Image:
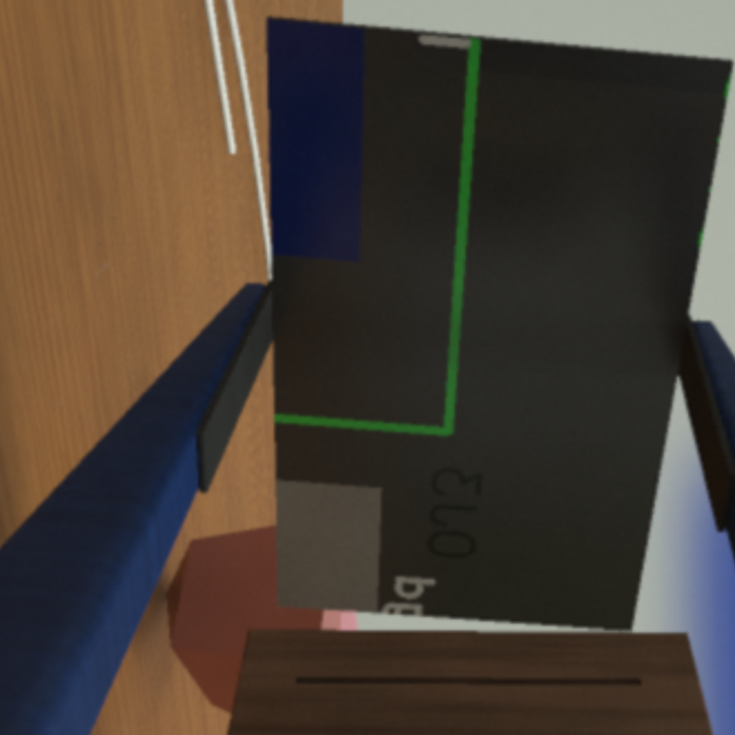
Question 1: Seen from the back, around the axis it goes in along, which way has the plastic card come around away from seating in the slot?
Clockwise

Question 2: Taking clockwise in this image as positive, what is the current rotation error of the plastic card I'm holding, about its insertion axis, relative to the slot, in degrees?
+3°

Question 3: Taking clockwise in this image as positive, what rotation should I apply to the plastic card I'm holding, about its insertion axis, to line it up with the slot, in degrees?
-3°

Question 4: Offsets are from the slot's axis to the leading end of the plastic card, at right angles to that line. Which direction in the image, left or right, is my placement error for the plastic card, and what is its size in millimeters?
Left, 2.7 mm

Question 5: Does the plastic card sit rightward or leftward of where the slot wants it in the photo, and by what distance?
Leftward, 2.7 mm

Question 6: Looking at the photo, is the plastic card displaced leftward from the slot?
Yes

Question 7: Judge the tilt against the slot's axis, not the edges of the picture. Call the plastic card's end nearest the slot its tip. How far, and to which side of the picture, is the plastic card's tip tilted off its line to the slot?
2° to the left

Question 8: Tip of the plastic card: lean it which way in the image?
Right

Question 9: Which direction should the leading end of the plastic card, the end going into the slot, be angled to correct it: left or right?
right

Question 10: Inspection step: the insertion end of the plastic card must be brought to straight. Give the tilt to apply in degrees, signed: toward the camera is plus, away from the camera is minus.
-3°
